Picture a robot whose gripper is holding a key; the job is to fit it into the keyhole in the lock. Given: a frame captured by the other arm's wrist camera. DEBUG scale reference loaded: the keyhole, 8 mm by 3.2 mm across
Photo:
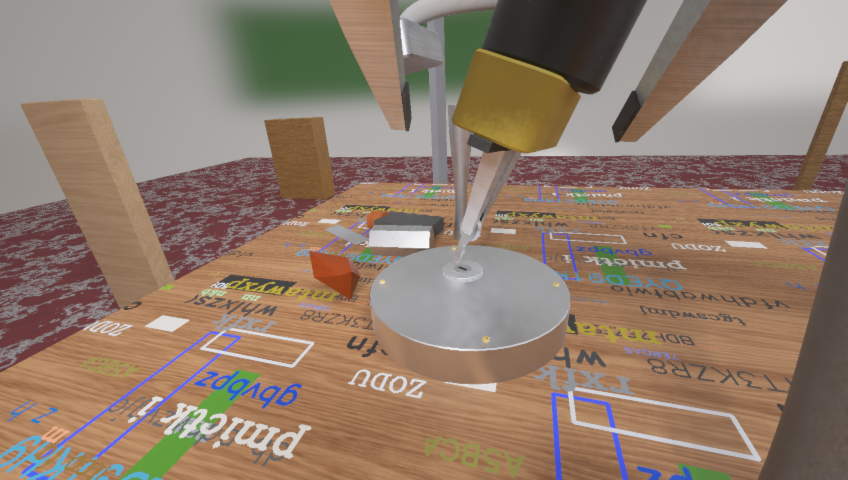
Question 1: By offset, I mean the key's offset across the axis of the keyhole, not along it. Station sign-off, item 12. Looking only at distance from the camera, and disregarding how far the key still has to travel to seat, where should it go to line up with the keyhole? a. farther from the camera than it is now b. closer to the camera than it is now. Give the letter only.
b

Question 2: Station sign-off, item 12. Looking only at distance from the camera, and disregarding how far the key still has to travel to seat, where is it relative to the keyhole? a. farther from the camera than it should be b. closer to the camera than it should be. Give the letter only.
a

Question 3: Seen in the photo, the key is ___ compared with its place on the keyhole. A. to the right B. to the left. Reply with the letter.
B

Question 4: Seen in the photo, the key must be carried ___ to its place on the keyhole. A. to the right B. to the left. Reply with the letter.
A

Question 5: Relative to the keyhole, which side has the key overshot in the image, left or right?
Left

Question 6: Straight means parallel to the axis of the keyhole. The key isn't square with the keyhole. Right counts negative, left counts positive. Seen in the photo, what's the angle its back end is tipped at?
-21.1°

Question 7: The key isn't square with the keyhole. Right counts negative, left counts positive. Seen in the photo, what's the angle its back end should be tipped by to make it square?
21.1°

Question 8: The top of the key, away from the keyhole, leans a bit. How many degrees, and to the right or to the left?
21.1° to the right
